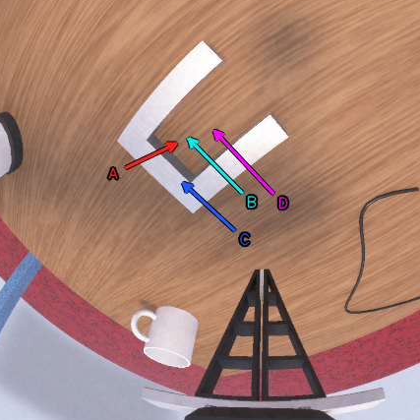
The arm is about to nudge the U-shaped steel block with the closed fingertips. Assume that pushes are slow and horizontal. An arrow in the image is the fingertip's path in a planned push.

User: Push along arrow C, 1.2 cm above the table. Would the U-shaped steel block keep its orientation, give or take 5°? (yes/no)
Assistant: no
